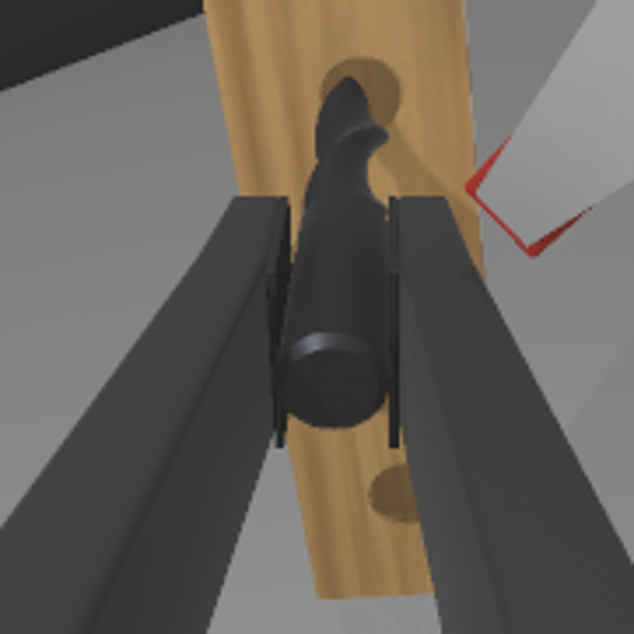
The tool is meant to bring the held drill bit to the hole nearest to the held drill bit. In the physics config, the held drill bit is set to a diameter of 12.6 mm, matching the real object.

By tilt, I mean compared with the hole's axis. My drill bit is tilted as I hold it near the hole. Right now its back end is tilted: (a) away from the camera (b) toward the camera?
b

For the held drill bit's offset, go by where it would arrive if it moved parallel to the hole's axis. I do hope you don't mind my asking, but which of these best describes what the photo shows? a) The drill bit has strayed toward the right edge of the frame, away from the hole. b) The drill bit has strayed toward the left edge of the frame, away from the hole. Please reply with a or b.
b
